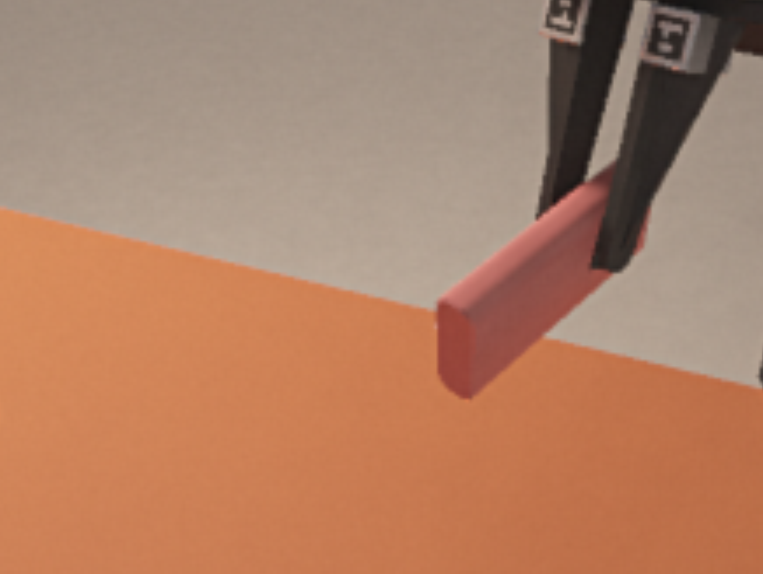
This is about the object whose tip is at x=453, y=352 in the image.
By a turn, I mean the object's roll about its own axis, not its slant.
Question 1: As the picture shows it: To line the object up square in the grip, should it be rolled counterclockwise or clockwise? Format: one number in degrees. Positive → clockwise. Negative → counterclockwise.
-11
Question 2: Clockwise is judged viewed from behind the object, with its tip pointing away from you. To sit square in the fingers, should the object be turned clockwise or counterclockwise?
Clockwise
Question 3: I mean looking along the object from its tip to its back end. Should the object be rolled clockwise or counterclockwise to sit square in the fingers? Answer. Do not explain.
Counterclockwise
